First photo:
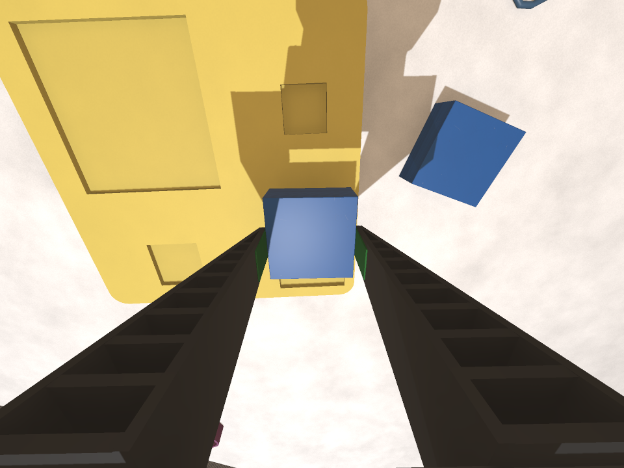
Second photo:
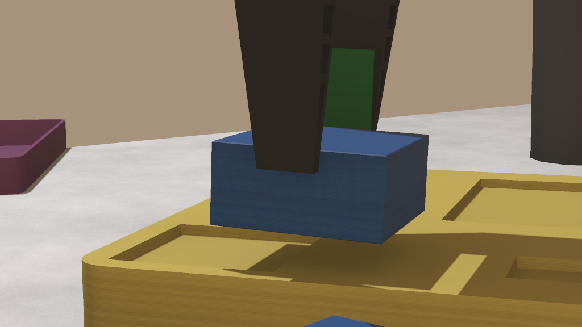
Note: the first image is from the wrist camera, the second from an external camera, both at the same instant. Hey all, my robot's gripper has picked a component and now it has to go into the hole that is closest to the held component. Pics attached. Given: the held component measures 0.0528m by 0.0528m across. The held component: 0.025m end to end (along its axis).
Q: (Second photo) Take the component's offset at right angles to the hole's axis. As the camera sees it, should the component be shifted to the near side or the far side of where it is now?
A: the far side

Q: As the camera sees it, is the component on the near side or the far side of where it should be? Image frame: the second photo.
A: the near side

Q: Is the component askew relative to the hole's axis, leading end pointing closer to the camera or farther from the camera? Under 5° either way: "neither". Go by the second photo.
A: neither

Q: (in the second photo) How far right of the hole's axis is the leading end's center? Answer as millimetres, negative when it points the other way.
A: 32

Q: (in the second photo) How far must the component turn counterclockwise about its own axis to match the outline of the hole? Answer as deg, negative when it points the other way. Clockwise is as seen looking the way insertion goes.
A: 1

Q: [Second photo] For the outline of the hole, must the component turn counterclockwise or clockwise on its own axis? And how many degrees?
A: counterclockwise, 1°

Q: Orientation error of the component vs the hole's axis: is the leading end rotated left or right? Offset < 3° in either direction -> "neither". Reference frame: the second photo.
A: neither

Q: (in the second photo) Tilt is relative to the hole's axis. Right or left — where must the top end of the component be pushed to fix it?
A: It must be pushed to the left.
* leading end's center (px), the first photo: (310, 225)
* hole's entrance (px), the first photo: (311, 259)
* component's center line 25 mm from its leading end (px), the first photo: (311, 240)
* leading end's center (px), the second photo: (322, 217)
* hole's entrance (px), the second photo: (222, 245)
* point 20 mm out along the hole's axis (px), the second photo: (221, 184)
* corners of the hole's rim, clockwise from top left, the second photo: (107, 259), (180, 223), (326, 233), (273, 272)
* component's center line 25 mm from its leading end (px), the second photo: (325, 138)
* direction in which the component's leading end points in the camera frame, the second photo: [-0.03, 0.99, 0.16]
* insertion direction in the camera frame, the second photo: [0.01, 0.99, 0.15]
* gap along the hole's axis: 11 mm
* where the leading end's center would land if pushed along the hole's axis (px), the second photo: (322, 253)
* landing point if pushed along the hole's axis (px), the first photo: (310, 219)
